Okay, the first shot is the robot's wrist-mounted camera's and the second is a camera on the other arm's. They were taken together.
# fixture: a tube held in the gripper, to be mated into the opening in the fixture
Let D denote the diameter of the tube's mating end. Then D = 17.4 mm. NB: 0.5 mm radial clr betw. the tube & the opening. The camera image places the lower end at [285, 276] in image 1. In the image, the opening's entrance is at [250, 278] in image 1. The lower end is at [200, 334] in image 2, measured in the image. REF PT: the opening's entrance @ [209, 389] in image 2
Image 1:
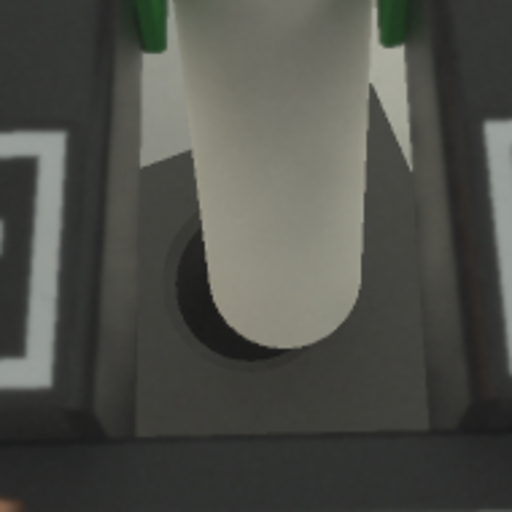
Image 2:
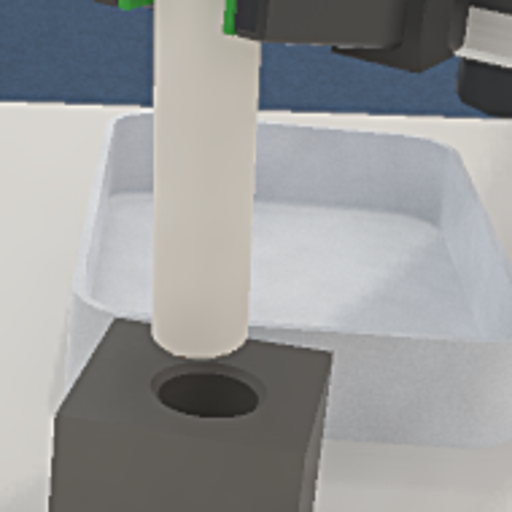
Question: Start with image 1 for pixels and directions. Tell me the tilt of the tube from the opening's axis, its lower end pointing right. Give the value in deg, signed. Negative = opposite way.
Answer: 1

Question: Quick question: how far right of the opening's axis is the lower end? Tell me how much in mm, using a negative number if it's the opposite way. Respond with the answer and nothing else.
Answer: 4.2

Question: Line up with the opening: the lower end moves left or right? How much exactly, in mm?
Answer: left, 4.2 mm

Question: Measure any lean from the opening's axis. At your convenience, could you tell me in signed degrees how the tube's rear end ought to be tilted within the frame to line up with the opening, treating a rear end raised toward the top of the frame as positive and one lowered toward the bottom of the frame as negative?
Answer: -8°

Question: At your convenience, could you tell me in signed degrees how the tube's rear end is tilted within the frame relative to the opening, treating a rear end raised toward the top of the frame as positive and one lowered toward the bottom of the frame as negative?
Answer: +8°

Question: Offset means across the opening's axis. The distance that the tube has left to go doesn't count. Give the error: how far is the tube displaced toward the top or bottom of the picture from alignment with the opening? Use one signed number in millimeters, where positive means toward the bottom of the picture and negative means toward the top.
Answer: +2.0 mm

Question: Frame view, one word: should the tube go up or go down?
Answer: up
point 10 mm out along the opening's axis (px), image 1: [248, 254]
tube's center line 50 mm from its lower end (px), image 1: [275, 42]
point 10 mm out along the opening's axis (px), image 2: [214, 339]
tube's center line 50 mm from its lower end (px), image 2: [206, 83]
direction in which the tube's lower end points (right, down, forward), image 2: [-0.06, 0.90, 0.43]
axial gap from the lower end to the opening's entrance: 8.7 mm
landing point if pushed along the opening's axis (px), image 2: [195, 377]
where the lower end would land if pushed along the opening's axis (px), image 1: [285, 296]
